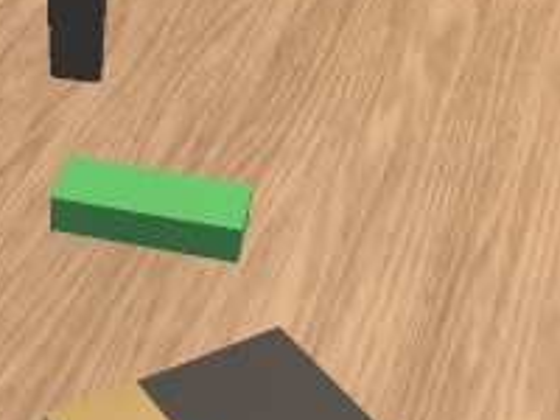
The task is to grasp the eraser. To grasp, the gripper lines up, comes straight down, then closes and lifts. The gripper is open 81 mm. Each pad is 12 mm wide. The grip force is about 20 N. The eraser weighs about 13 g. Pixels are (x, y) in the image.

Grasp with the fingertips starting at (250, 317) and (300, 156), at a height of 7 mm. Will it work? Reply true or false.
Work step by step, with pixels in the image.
Way in: clear.
Between the pads: nothing. They close 3 mm to the side of it.
Answer: false
